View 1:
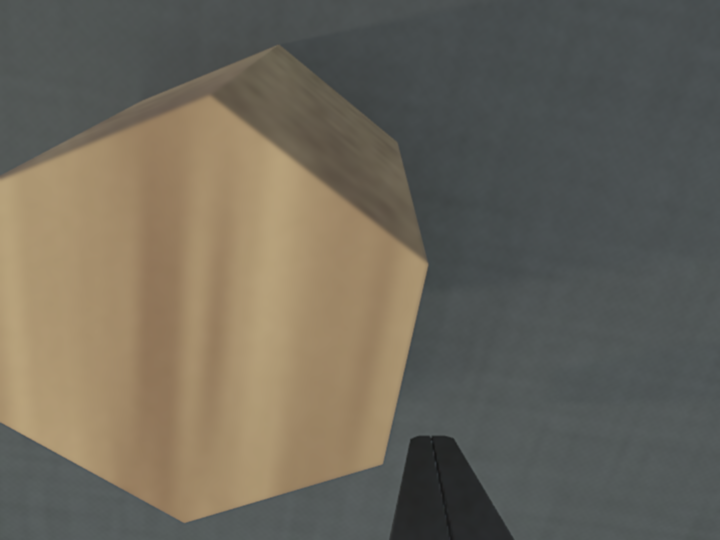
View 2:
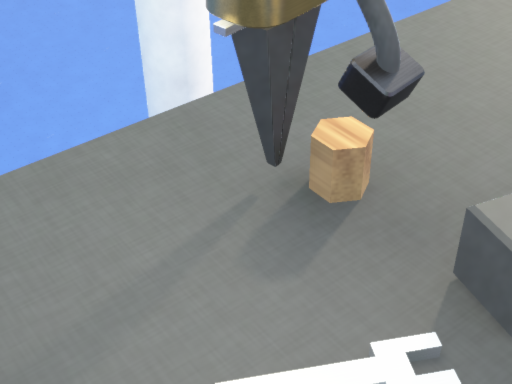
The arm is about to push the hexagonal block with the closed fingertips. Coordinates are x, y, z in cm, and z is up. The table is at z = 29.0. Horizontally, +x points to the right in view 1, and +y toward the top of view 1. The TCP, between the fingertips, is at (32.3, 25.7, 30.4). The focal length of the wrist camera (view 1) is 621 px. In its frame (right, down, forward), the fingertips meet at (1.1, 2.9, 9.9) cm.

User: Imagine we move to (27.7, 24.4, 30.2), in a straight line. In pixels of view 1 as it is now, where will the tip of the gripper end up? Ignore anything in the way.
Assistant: (151, 506)

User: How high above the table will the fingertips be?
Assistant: 1.2 cm

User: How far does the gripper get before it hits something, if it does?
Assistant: All the way
